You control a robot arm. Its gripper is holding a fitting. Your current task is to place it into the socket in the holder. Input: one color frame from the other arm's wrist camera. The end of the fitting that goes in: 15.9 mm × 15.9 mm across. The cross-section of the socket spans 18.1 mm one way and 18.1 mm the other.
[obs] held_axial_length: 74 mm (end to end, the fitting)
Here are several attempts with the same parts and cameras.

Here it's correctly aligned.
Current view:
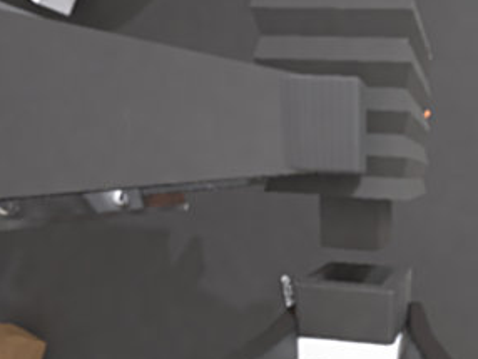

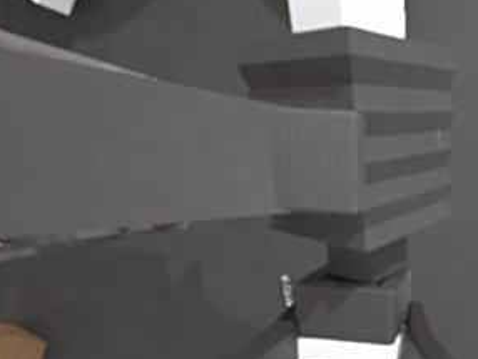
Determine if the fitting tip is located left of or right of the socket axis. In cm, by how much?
0.32 cm right
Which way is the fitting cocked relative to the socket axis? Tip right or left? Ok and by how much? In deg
4 degrees right
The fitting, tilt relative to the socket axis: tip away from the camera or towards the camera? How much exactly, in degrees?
8 degrees away

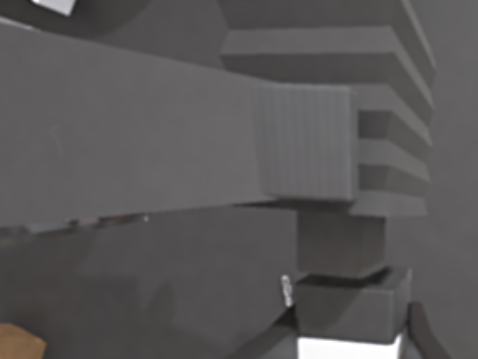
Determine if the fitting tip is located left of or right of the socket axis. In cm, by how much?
0.39 cm left
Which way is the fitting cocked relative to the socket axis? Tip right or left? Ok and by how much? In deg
2 degrees left
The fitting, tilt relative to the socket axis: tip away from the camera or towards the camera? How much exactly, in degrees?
5 degrees towards

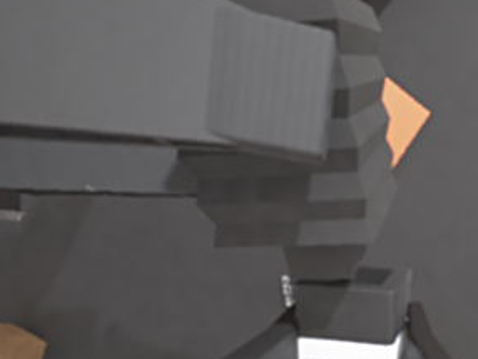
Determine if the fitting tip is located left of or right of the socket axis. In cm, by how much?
0.71 cm left
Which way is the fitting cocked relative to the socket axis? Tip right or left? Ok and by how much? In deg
9 degrees right
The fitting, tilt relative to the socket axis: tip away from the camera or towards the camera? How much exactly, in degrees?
13 degrees away

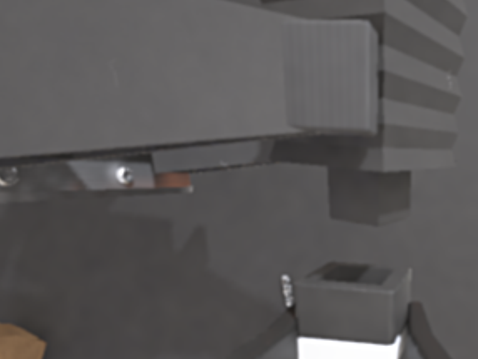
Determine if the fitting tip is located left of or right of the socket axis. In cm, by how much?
0.36 cm right
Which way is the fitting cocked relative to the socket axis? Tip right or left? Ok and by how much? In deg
1 degree right
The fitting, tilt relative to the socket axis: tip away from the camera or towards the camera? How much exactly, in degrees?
4 degrees away

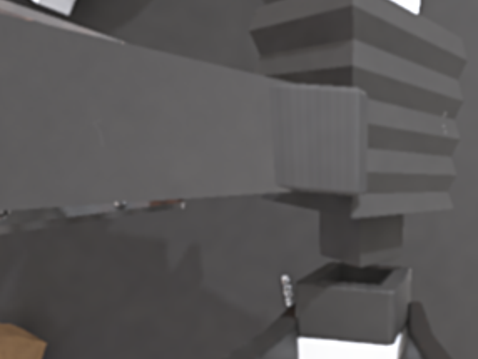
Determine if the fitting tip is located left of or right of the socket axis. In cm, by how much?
0.09 cm right
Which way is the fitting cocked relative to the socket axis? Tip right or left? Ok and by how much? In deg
1 degree left
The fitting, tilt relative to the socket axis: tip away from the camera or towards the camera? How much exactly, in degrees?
2 degrees away
